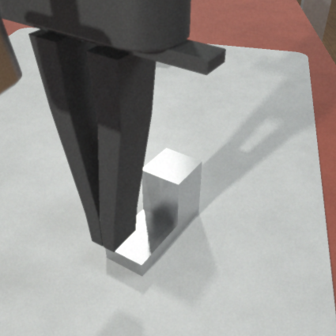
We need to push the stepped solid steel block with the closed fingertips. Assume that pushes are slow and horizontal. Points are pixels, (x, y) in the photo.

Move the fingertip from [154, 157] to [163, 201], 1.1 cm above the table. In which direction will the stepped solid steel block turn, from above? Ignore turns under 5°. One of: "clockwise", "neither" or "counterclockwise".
clockwise
